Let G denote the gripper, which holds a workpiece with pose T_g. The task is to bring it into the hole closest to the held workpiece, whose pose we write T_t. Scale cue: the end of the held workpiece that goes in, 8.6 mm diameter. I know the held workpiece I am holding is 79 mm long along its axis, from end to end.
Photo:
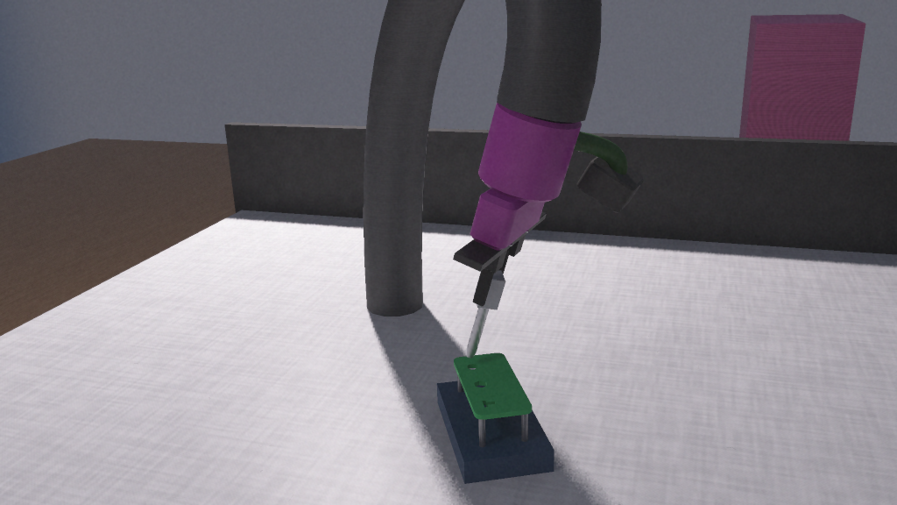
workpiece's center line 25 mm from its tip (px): (477, 330)
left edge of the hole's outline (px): (466, 366)
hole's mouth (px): (472, 366)
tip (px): (469, 355)
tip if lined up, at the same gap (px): (472, 357)
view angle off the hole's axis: 62°
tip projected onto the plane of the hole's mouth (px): (470, 365)
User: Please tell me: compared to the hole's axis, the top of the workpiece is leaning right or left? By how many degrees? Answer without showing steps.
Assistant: right, 15°
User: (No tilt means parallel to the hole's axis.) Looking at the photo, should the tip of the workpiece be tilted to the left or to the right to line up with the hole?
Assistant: To the right.
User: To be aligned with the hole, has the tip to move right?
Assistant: yes
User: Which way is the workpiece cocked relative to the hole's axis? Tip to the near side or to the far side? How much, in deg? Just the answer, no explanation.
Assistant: far side, 7°
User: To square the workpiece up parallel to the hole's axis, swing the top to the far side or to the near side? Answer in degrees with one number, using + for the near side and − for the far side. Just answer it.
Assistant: -7
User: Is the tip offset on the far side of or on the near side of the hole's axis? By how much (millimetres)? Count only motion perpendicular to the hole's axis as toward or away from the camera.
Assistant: far side, 2.2 mm
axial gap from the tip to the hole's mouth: 8.8 mm
